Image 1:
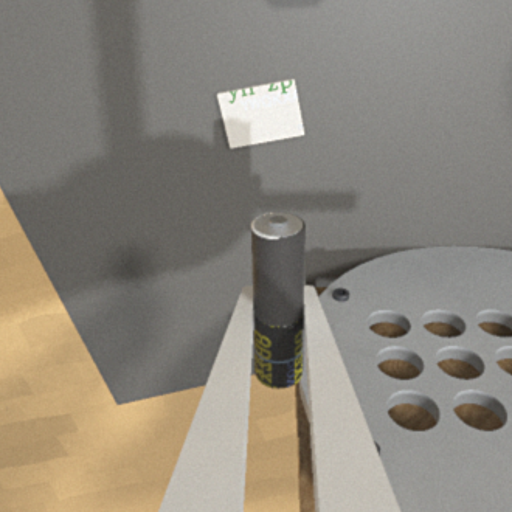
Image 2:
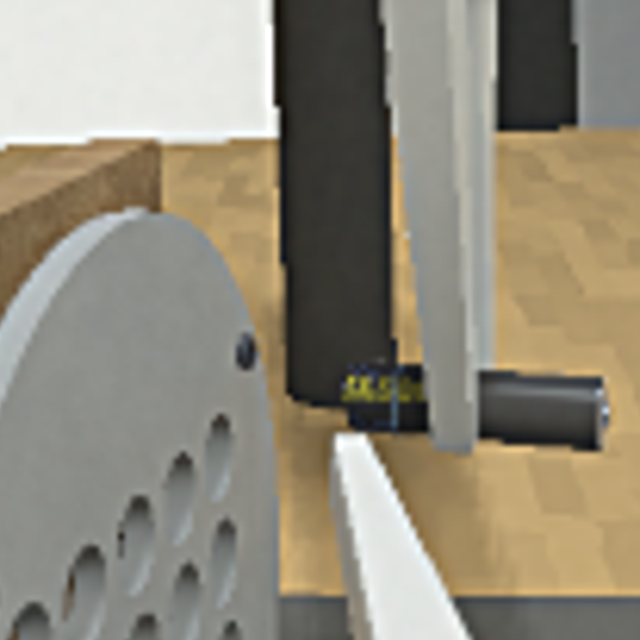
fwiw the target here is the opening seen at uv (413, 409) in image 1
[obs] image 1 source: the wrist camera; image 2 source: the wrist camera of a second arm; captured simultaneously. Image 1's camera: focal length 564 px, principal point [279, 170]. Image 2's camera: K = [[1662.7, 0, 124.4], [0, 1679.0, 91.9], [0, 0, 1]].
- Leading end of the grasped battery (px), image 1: [278, 371]
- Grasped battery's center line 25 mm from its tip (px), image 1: [278, 302]
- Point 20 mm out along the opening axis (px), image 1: [419, 358]
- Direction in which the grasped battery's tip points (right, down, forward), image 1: [0.00, 0.92, 0.40]
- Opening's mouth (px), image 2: [218, 457]
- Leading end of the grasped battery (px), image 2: [353, 395]
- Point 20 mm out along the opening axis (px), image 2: [321, 467]
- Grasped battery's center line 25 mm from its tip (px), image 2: [475, 405]
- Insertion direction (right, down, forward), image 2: [-0.92, -0.01, 0.39]
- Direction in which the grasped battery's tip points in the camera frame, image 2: [-0.92, -0.01, 0.39]
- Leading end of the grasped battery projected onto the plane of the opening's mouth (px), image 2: [283, 389]
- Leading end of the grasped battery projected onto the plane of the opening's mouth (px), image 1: [279, 409]
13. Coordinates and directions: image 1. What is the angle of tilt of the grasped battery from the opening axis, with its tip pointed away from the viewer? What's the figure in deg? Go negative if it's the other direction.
0
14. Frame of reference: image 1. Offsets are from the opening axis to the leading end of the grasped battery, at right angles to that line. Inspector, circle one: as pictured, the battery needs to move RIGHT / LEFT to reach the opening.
Right
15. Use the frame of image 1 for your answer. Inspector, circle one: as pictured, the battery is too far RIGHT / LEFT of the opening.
Left
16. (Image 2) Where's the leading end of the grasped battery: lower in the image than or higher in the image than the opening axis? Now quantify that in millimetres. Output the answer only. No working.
14 mm higher
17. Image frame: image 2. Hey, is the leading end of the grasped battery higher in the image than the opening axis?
Yes
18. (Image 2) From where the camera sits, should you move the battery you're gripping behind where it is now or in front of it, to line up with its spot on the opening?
In front
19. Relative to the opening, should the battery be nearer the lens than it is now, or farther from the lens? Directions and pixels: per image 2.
Nearer
